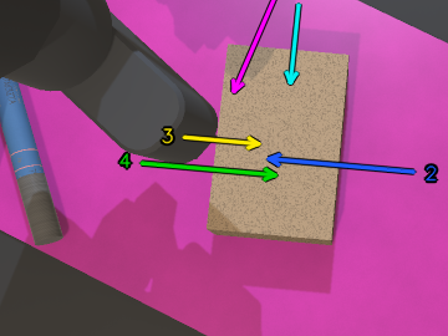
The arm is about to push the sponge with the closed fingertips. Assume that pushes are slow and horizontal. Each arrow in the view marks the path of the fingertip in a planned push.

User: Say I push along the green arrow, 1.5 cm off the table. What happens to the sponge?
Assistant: It slides, and turns counterclockwise by about 35° (seen from above).
